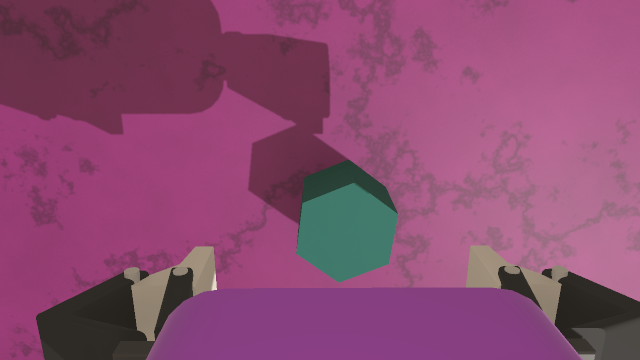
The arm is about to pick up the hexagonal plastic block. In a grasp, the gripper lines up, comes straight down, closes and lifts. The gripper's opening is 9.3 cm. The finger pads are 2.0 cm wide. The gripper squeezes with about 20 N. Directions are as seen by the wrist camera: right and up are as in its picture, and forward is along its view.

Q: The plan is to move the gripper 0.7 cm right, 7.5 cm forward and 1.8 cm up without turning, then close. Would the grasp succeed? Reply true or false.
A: true

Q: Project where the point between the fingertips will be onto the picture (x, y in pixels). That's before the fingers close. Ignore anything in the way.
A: (349, 208)

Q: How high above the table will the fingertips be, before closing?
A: 1.2 cm

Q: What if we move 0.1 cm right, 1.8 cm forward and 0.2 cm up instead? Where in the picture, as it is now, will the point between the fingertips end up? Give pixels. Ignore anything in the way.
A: (342, 256)

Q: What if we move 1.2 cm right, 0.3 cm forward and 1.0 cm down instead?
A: (372, 296)

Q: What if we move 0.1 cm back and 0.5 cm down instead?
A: (342, 286)
